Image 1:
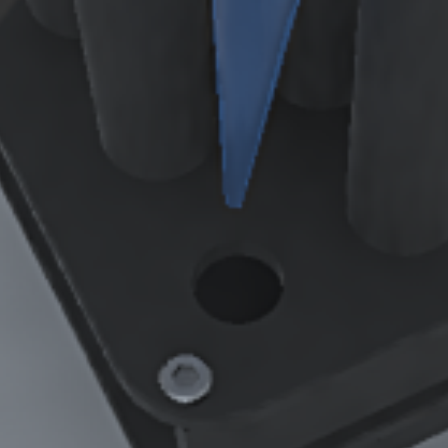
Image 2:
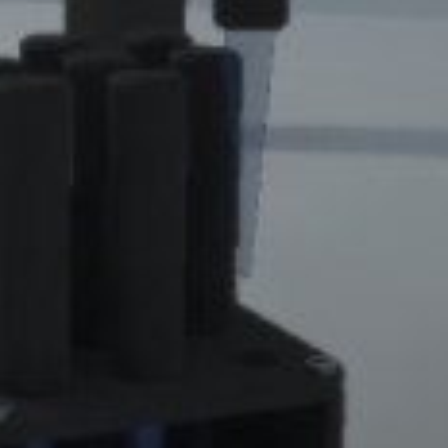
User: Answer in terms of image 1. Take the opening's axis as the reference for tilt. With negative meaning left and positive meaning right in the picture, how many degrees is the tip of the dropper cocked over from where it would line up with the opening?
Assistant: -5°
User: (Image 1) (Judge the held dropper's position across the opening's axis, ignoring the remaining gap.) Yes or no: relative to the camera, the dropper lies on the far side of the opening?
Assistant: Yes
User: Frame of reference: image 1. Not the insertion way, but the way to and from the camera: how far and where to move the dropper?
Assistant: 1.3 mm closer to the camera
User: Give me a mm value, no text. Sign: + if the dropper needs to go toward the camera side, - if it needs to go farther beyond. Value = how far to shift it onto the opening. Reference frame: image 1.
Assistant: 1.3
